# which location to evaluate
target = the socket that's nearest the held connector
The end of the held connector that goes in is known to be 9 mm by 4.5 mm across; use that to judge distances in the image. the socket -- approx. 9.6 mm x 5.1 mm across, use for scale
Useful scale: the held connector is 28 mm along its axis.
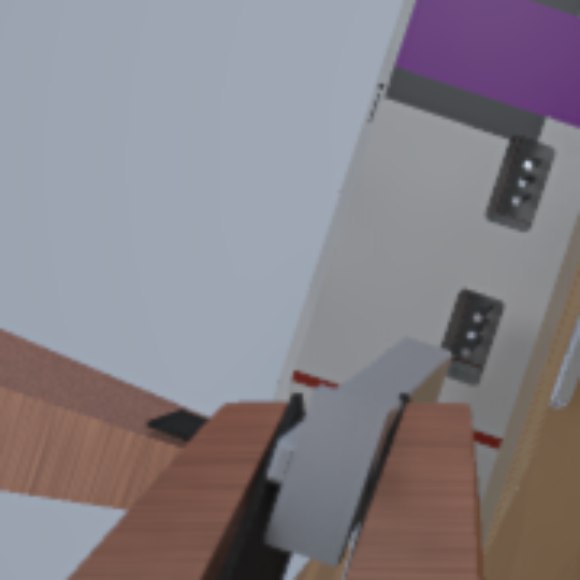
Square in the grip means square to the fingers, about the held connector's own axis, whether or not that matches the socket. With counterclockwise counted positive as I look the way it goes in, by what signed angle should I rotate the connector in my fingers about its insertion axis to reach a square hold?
18°
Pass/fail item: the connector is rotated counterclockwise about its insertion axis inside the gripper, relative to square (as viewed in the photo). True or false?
False
